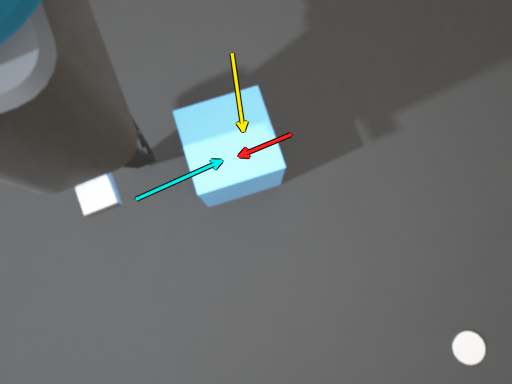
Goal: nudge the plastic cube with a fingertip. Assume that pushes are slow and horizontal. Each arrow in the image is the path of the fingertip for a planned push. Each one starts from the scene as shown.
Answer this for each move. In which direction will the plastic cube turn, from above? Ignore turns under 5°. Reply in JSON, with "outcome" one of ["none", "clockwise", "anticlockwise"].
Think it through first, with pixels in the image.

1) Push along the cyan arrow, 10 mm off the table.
Center of mass: (231, 151)
Path: (136, 198) to (220, 161)
Looking along the push, its line passes 1 mm left of the center of mass.
That leaves almost no lever to turn it.
Answer: {"outcome": "none"}

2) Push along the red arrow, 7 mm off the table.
Center of mass: (231, 151)
Path: (290, 134) to (240, 155)
The line of the push goes through the center of mass.
That leaves almost no lever to turn it.
Answer: {"outcome": "none"}
